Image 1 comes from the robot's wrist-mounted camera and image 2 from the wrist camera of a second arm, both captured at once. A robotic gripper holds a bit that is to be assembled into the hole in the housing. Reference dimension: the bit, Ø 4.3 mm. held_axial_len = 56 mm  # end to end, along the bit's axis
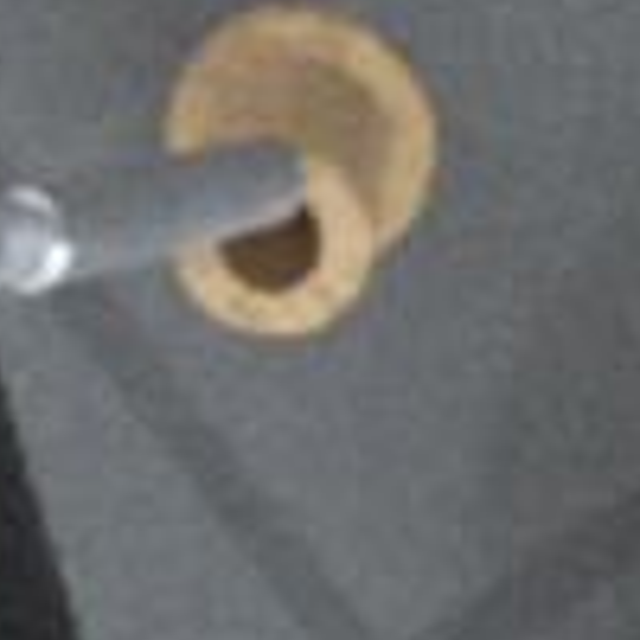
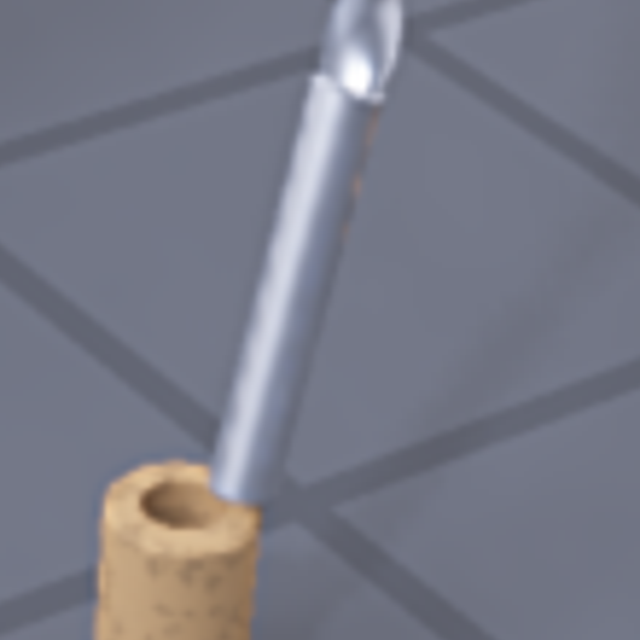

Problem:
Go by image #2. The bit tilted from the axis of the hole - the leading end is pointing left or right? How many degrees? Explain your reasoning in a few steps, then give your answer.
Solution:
Leading end at (239, 498)
20 mm back along its center line: (325, 173)
If it were straight, that would be at (267, 205)
The difference has a component of 56.6 px right
At about 17.51 px/mm, that's 56.6 / 17.51 = 3.2 mm
Its tail end leans asin(3.2 / 20) = 9° that way, so its leading end points left
Answer: left, 9°
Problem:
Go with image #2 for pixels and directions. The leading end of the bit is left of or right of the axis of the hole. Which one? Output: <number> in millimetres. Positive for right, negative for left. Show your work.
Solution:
Leading end at (239, 498), hole at (183, 504)
Gap along the axis ≈ 0.8 mm
Pushed straight in, it lands at (238, 509)
Its miss has a component of 55.5 px right
Scale that way ≈ 16.61 px/mm
Offset = 55.5 / 16.61 = 3.3 mm
Answer: 3.3
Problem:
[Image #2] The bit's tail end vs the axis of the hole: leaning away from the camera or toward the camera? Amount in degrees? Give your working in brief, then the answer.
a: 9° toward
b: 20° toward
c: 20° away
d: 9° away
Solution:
If it were straight, the bit would be seen about 55° from end-on
It's seen about 75° from end-on
Its tail end leans 75 - 55 = 20° away from the camera, so its leading end points toward the camera
Answer: c
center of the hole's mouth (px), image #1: (269, 240)
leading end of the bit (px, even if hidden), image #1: (267, 177)
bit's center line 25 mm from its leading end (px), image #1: (20, 240)
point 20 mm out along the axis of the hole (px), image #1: (221, 393)
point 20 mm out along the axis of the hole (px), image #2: (207, 212)
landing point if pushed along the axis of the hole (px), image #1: (269, 172)
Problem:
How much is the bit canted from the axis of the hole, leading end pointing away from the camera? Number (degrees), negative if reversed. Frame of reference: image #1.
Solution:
4
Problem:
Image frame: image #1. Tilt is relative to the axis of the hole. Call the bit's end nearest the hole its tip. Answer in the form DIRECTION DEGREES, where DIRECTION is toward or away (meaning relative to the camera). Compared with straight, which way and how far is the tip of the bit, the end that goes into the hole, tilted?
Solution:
away 4
